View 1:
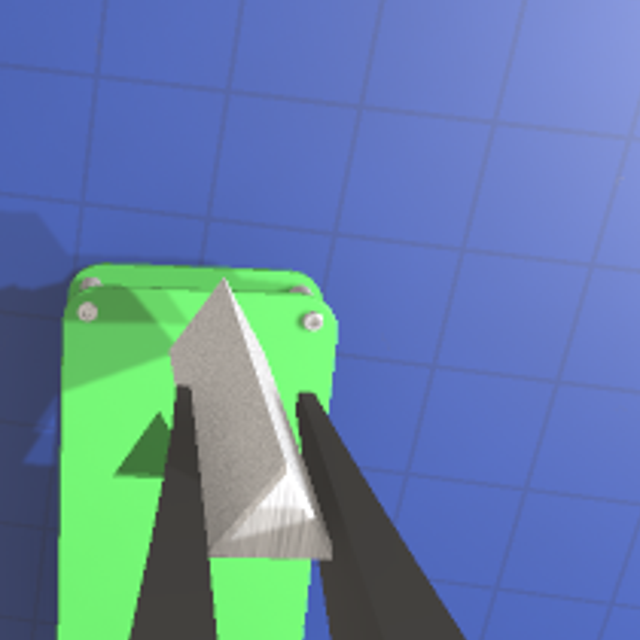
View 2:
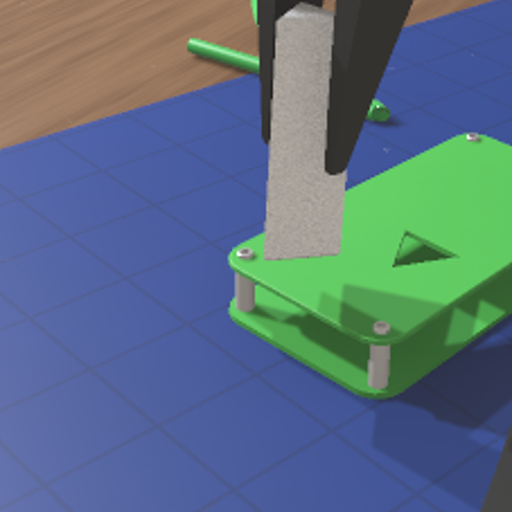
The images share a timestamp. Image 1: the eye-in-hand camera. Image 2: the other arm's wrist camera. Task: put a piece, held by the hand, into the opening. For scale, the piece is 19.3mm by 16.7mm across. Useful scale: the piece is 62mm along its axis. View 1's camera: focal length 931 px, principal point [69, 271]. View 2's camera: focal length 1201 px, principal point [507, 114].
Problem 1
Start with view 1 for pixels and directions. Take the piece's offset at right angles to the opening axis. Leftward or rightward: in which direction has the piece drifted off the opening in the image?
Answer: Rightward

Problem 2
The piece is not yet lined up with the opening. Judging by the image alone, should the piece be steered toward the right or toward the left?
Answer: Toward the left

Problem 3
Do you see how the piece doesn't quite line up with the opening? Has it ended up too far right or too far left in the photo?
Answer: It's ended up too far right.

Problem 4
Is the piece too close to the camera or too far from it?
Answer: Too close

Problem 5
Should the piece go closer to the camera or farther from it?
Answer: Farther

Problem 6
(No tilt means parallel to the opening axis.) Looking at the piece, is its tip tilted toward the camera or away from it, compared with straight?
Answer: toward

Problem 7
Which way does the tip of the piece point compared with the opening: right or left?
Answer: Left
